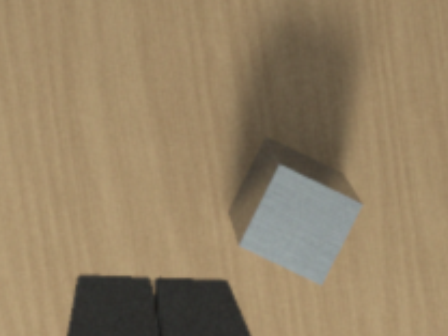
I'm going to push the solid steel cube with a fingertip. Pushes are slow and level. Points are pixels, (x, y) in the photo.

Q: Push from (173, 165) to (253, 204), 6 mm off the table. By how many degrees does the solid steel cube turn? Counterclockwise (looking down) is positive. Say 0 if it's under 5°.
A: 25

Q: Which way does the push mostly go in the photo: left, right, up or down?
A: right
